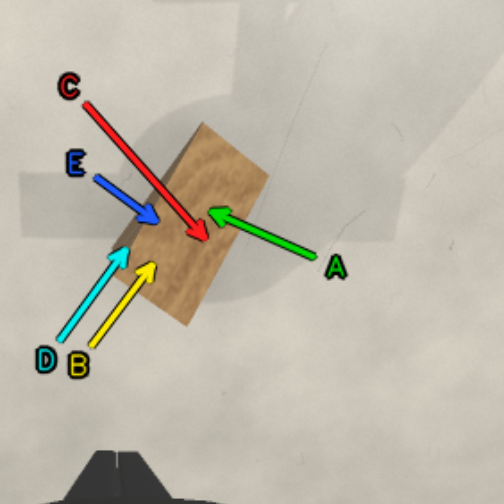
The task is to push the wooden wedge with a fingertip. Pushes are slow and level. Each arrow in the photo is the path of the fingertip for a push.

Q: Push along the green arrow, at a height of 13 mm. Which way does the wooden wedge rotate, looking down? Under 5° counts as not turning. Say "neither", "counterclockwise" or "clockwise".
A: counterclockwise
